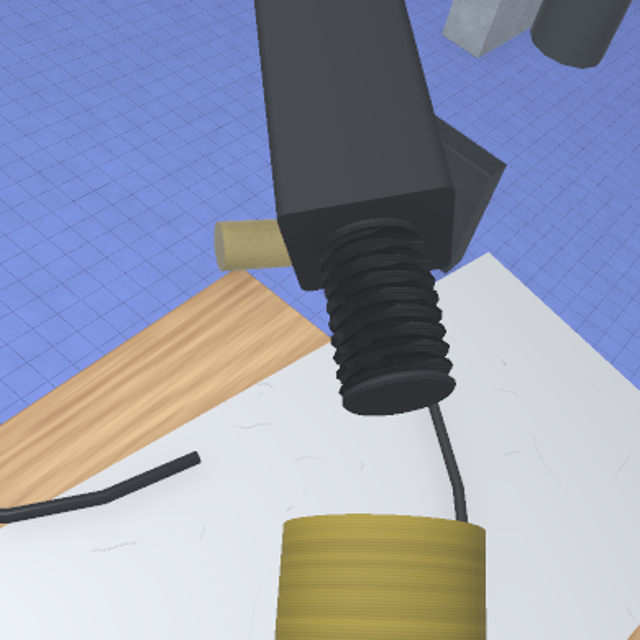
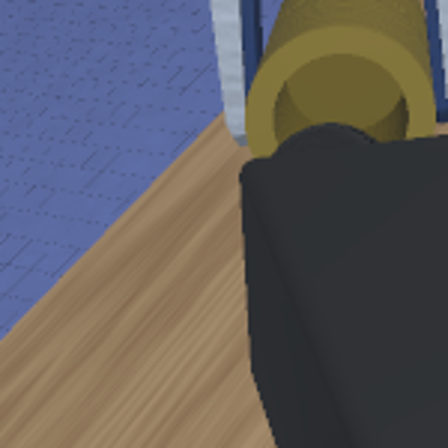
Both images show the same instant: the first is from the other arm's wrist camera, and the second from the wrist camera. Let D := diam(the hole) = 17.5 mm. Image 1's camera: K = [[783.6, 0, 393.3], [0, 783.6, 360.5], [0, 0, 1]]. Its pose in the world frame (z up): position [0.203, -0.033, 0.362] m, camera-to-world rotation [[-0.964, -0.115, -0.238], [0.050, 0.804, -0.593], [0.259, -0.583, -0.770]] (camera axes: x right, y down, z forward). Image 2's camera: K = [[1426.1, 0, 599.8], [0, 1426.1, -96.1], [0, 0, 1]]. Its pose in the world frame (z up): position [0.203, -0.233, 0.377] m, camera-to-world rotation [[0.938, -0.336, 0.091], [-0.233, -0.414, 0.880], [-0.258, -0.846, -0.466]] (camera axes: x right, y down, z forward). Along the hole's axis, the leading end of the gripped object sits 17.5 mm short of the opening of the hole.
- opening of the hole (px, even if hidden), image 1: (384, 528)
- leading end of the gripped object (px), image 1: (399, 398)
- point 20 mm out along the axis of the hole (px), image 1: (389, 374)
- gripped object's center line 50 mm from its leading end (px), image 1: (344, 94)
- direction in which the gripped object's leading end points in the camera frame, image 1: [0.17, 0.93, -0.34]
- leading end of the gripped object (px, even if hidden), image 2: (326, 184)
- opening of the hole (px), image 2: (341, 118)
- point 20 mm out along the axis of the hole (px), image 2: (335, 167)
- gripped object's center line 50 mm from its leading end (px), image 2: (419, 366)
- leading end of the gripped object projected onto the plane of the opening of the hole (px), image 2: (332, 140)
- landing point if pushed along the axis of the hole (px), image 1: (395, 532)
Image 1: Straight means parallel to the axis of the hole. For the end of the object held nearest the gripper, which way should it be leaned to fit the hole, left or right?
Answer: right
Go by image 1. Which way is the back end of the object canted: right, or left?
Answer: It's canted left.
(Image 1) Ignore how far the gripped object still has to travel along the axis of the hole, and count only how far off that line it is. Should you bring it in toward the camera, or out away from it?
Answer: In toward the camera
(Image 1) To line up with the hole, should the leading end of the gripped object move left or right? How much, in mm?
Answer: left, 1 mm
